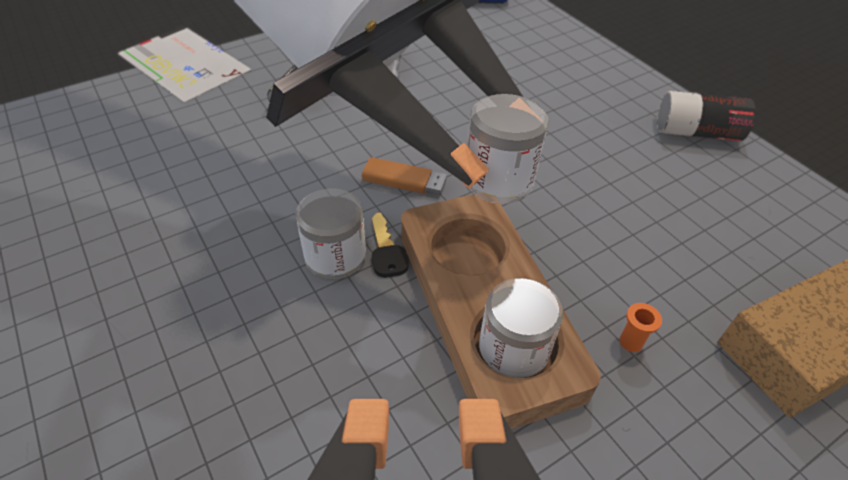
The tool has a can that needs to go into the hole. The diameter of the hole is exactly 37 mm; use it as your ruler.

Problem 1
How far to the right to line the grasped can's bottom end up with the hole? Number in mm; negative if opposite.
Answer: -9
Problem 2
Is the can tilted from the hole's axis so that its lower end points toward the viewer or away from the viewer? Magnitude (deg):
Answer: 3° toward
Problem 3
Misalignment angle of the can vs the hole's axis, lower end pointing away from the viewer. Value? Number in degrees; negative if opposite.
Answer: -3
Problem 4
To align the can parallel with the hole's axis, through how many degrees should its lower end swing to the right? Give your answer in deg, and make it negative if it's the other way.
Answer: 1
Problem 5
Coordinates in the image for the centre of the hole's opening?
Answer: (468, 242)
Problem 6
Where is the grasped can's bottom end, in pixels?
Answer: (497, 182)
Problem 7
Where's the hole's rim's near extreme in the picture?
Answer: (464, 271)
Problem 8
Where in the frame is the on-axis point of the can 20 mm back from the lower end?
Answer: (504, 146)
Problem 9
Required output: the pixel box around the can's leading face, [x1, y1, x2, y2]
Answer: [466, 163, 527, 203]
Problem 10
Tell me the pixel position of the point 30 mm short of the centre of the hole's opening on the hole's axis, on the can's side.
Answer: (473, 199)
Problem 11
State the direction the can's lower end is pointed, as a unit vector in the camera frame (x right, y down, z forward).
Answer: [-0.05, 0.70, 0.71]
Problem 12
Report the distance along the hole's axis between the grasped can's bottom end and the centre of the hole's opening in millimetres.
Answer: 42 mm
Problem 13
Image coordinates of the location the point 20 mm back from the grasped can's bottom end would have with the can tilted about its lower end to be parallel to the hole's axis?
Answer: (502, 147)
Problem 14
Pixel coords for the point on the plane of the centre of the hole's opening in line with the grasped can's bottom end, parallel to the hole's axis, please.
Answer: (487, 244)
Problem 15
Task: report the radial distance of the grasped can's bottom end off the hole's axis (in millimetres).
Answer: 9
